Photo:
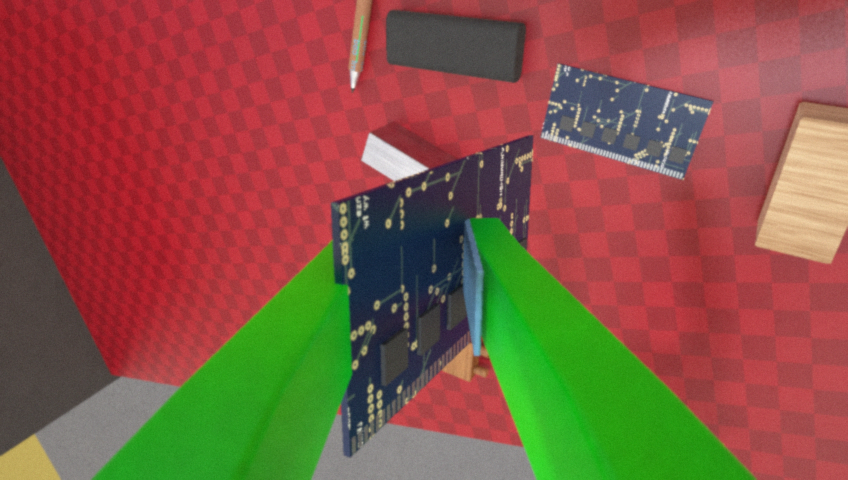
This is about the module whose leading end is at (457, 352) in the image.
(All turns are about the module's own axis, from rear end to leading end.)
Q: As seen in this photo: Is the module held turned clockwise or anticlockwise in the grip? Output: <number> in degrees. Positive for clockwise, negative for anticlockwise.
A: 29.8
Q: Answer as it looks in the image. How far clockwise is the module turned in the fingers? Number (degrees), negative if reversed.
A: 29.8
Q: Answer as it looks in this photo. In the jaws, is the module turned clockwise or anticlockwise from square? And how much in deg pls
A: clockwise, 29.8°
